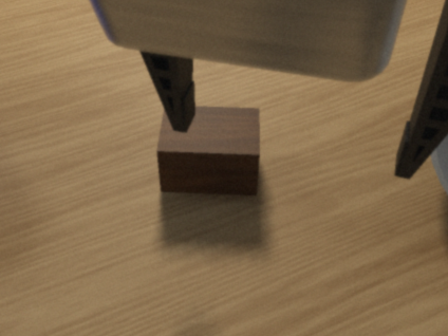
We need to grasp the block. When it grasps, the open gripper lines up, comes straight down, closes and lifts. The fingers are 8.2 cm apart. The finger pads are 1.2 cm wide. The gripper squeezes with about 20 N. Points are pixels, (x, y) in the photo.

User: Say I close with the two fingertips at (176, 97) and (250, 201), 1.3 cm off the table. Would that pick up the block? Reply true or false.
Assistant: true
